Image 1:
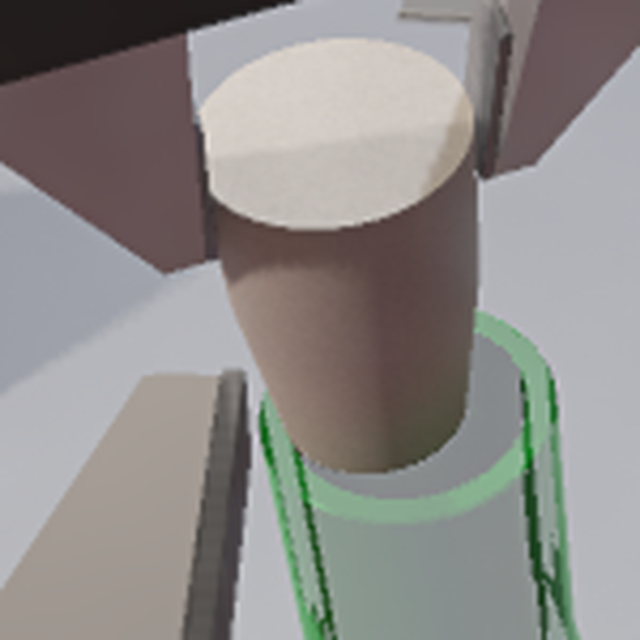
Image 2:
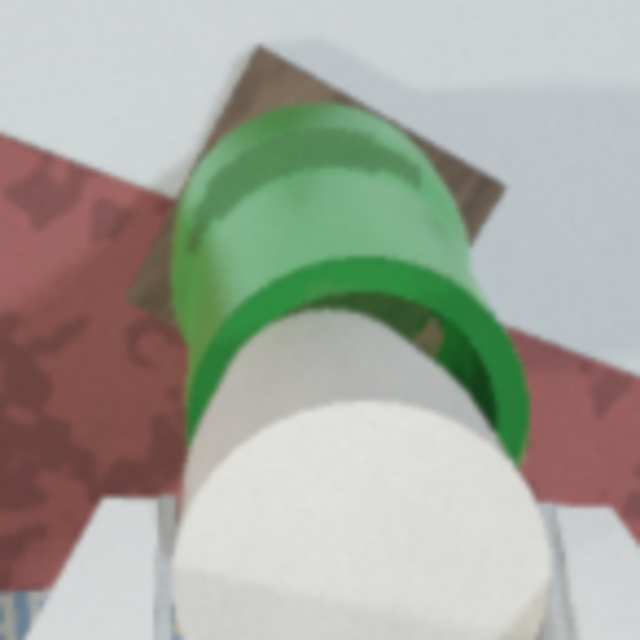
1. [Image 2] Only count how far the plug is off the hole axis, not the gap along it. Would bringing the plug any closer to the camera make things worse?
Yes
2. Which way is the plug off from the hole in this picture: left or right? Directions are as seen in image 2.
left
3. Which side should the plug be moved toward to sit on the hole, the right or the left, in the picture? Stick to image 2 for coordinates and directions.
right
